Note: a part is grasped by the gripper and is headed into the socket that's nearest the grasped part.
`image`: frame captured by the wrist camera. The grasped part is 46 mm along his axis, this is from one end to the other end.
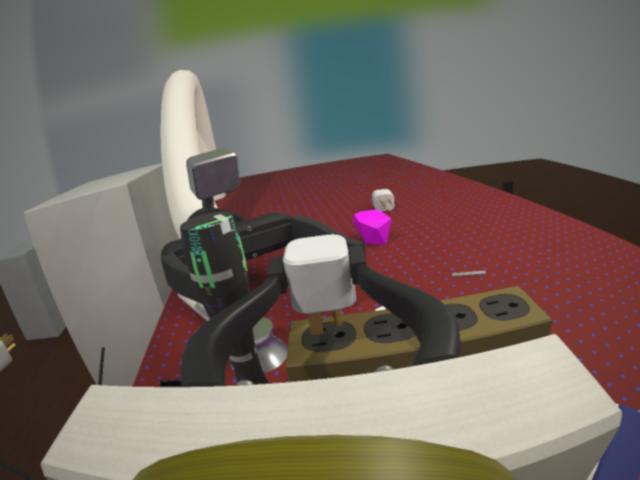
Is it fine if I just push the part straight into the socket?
Yes. It's lined up and straight, so push it straight in.
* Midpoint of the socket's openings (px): [328, 335]
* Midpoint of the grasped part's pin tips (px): [327, 326]
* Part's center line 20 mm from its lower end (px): [322, 293]
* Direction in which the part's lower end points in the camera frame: [0.14, 0.93, 0.35]
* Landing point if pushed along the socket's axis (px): [328, 335]
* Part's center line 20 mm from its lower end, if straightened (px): [322, 293]
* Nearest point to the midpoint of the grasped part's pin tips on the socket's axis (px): [327, 326]
